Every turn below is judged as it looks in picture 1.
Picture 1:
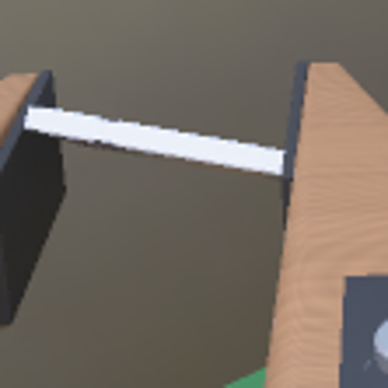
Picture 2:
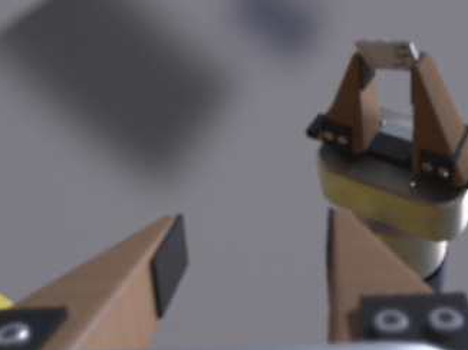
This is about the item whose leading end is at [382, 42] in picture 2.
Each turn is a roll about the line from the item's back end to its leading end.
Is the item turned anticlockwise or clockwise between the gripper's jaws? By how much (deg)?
12 degrees clockwise
